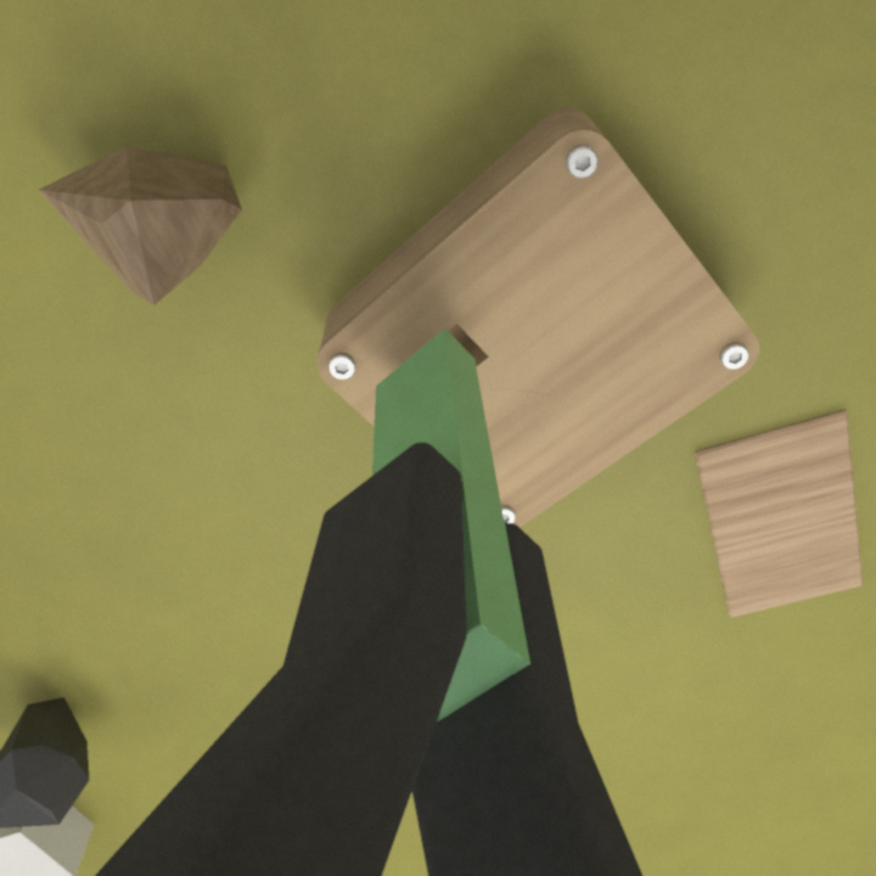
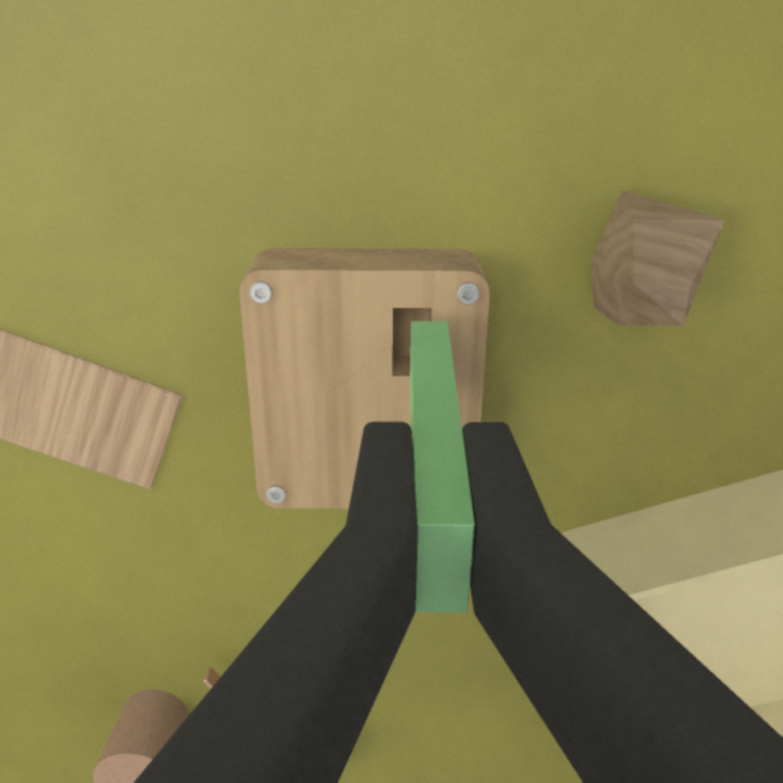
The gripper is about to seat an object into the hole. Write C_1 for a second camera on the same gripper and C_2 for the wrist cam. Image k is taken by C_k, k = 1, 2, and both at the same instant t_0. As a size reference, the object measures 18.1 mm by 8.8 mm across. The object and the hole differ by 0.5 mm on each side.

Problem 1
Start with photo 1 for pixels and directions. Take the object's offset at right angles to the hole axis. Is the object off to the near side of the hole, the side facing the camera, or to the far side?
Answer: near

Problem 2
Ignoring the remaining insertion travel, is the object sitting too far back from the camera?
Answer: No.

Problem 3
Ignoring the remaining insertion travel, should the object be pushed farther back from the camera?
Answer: Yes.

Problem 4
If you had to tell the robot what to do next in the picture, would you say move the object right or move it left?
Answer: I'd say move it right.

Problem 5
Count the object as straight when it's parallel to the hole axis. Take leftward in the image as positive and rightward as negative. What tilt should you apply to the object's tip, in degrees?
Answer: -2°

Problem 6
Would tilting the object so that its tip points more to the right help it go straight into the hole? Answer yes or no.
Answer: yes
